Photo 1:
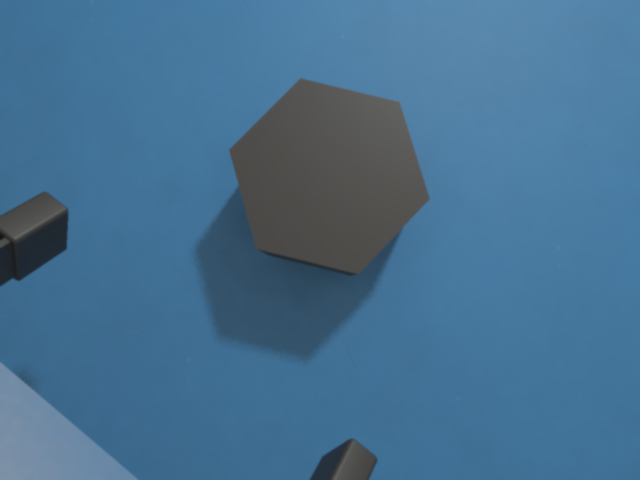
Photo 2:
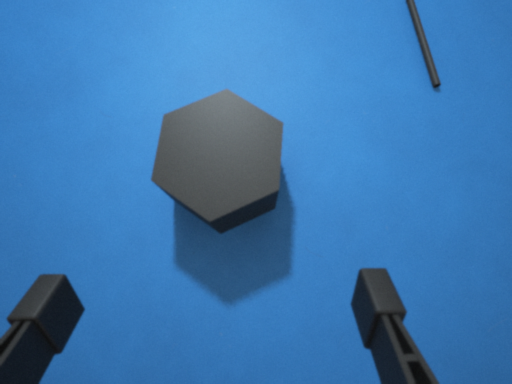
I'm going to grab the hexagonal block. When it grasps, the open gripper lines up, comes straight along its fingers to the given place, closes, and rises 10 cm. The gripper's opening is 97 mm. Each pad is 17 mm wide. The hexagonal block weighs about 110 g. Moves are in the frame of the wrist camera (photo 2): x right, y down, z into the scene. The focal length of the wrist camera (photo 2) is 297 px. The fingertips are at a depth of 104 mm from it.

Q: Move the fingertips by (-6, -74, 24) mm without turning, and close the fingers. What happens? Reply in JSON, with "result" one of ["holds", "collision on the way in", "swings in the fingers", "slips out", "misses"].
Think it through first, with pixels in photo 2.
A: Open fingertips: (96, 101) and (320, 96)
Their height above the table: 60 mm
Way in: clear.
Between the pads: nothing. They close 19 mm to the side of it.
Answer: {"result": "misses"}

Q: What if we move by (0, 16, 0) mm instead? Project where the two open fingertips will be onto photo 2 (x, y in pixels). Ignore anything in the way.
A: (76, 337) and (354, 332)
